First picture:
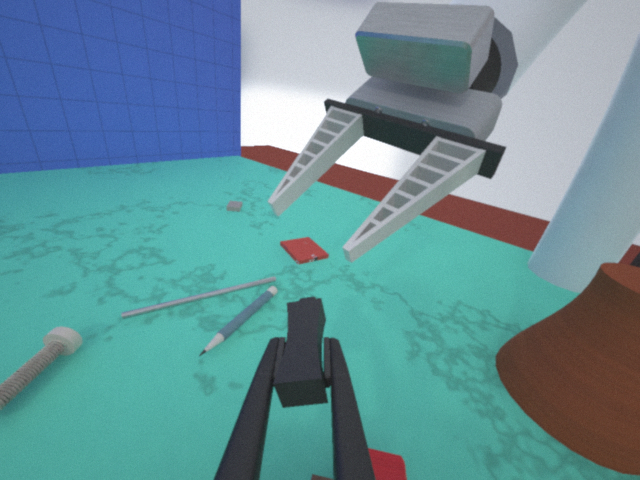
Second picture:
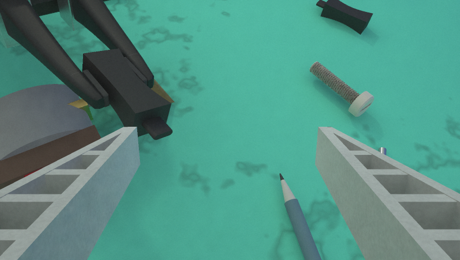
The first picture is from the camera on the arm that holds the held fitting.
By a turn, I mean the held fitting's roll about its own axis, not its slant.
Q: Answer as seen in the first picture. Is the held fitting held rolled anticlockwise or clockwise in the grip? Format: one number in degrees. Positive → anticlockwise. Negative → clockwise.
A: +11
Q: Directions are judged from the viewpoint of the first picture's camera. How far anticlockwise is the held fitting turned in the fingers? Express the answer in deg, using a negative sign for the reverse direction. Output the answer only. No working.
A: +11
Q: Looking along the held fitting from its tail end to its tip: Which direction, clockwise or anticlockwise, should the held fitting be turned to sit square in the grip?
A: clockwise
